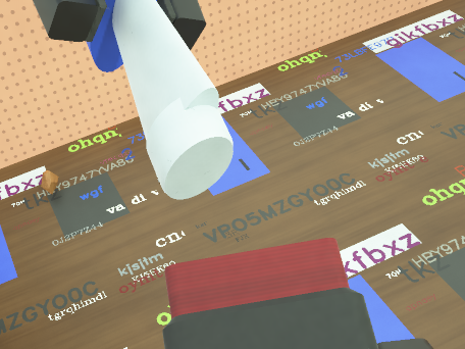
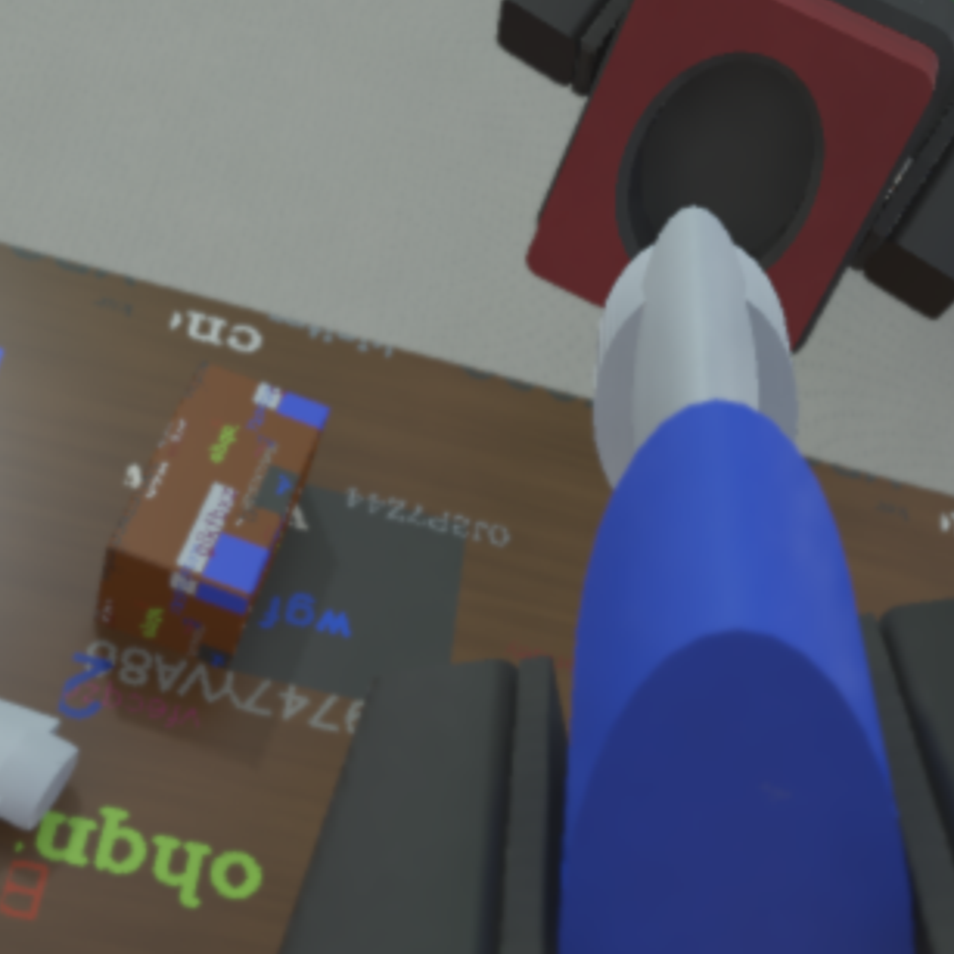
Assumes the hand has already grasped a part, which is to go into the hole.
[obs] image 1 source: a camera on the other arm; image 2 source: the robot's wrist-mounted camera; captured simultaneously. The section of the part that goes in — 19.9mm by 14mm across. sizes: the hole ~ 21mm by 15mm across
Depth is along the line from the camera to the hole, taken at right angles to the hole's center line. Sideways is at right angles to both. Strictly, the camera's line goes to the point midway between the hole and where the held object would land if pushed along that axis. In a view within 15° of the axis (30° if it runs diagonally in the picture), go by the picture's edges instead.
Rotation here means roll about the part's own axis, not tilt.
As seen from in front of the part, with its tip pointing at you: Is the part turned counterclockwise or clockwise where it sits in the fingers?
counterclockwise
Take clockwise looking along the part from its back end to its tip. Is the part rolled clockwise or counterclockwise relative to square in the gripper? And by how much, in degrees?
clockwise, 7 degrees
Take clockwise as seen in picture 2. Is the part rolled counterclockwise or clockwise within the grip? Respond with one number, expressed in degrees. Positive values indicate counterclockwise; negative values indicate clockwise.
-7
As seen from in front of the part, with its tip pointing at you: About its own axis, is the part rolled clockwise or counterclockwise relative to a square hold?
counterclockwise
